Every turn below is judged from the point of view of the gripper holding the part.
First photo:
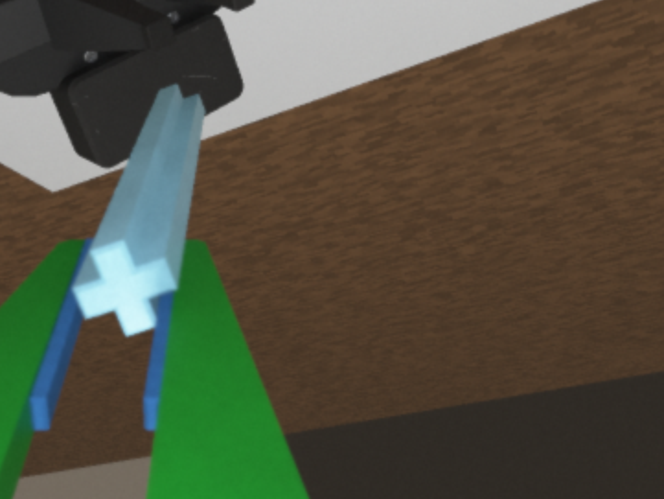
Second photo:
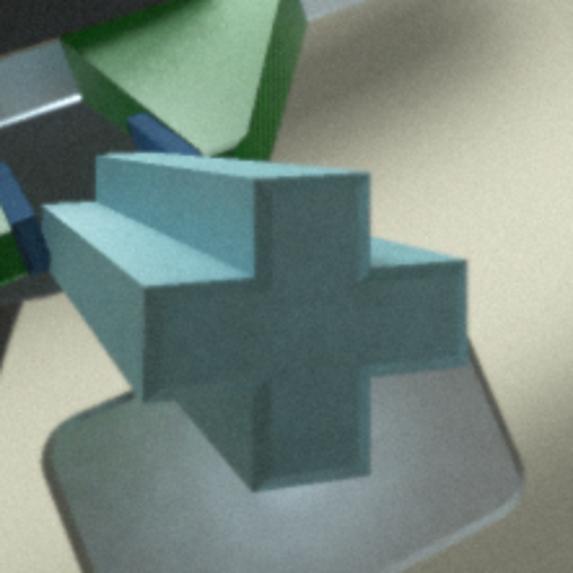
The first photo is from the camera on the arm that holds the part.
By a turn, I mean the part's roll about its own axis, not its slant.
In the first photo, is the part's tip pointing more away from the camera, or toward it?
Away

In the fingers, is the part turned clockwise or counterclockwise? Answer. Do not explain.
Counterclockwise
